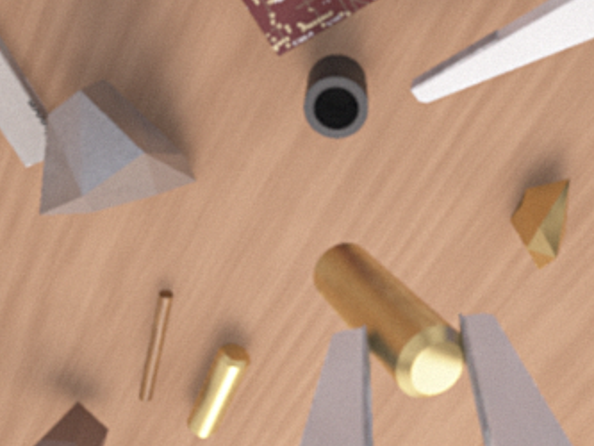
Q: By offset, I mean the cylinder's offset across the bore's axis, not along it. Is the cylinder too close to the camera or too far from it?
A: Too far
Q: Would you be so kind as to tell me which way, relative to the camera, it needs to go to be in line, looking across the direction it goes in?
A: Toward the camera
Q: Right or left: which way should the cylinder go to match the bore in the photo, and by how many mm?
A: Left, 2 mm
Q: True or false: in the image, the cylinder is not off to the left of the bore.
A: True
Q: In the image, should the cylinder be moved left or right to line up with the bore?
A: Left
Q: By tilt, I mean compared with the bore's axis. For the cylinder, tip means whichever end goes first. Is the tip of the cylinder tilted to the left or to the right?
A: The tip is tilted to the left.
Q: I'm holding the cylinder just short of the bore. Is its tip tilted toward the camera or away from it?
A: Away from the camera.
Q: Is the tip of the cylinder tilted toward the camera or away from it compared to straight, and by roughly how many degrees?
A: Away from the camera, 10°
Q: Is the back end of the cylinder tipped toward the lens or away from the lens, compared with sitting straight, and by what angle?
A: Toward the lens, 10°
